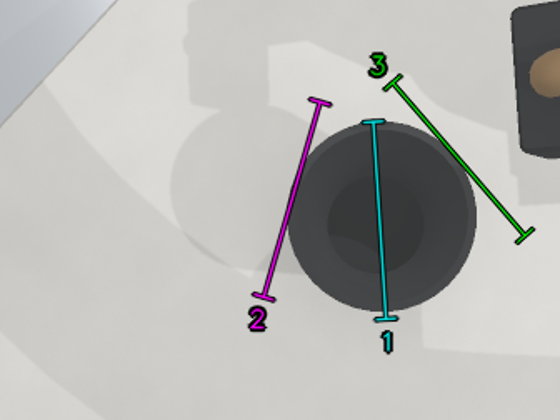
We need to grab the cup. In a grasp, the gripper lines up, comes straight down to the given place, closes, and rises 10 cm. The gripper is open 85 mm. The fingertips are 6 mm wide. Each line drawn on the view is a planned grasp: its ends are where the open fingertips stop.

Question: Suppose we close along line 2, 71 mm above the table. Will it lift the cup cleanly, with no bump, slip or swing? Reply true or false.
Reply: false
